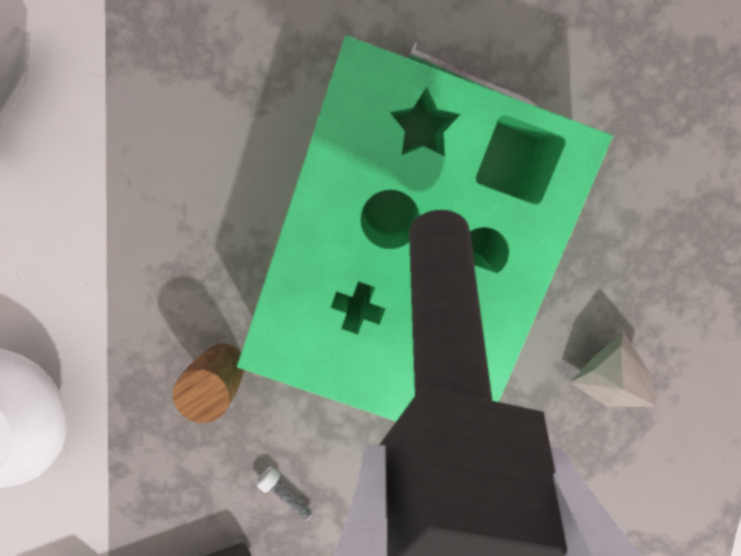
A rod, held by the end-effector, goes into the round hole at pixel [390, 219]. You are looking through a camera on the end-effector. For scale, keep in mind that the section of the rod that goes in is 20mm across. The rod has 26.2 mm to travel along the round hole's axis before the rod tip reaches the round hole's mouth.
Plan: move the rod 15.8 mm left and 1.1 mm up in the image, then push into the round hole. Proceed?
Not yet. Tilt the rod's rear end 34 degrees up in the image, pivoting on its tip. Then make that move, and guide it straight in.

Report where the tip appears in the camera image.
(439, 232)

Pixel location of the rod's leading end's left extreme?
(408, 232)

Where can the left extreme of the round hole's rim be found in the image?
(360, 219)

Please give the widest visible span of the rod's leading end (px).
61 px

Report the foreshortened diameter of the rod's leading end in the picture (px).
44 px

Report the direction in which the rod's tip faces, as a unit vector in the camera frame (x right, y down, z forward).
[0.02, -0.73, 0.69]

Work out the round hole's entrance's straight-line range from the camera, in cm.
23.2 cm

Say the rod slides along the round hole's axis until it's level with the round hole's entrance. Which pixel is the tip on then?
(432, 222)
